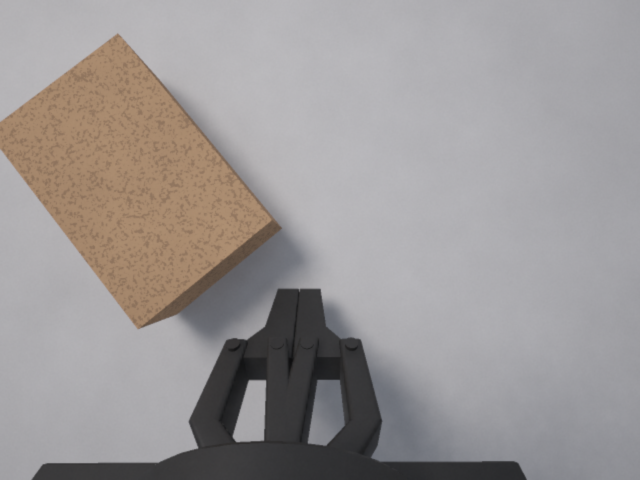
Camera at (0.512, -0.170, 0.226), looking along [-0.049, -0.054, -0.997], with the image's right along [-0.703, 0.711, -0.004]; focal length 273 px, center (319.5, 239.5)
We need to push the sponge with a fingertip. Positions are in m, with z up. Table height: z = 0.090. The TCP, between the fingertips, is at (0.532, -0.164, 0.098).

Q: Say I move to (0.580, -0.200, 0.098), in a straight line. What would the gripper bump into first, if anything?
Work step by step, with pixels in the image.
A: Path of the gripper's tip: (299, 298) to (171, 318)
Height above the table: 0.008 m to 0.008 m
After 0.043 m, a finger hits the sponge at (182, 303).
Answer: The sponge
